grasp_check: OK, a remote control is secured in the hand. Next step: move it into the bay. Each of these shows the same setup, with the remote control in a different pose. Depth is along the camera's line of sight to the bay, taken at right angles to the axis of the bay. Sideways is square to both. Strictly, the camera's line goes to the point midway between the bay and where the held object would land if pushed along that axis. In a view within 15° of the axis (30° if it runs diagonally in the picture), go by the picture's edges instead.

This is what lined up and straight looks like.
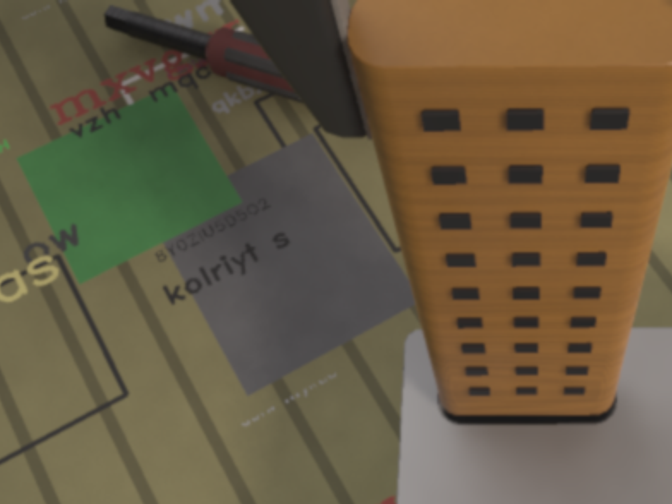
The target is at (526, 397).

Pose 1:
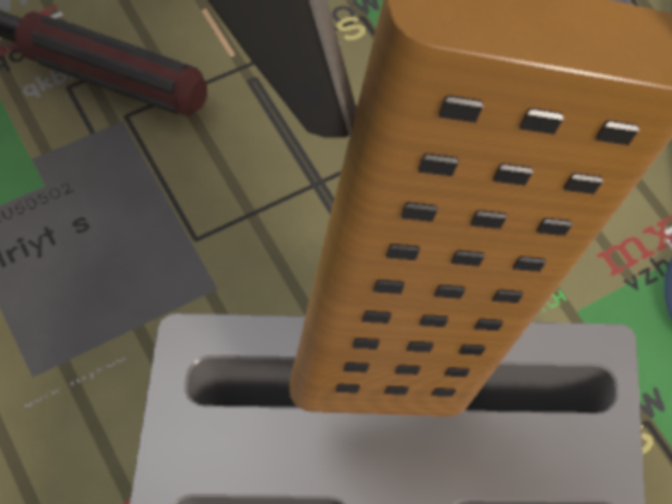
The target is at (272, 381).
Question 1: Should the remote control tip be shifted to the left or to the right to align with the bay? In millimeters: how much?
left, 25.0 mm
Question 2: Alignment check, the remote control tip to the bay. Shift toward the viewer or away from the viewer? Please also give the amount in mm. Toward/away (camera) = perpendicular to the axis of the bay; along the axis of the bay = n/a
away, 20.5 mm
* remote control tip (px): (381, 390)
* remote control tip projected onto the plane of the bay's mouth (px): (387, 414)

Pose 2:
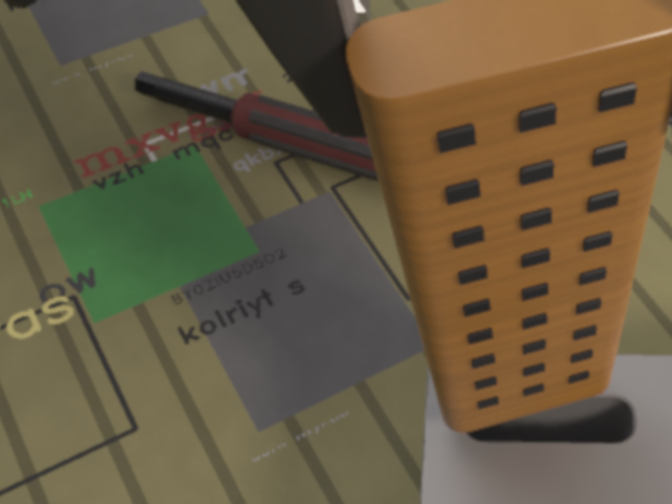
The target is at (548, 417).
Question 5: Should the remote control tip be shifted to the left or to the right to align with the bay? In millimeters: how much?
right, 6.7 mm
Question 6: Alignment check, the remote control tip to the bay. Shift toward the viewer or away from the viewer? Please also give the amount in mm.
toward, 1.6 mm
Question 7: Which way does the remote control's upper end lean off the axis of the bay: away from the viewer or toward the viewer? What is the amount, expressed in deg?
toward, 8.1°
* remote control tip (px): (525, 391)
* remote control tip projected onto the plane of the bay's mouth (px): (524, 409)
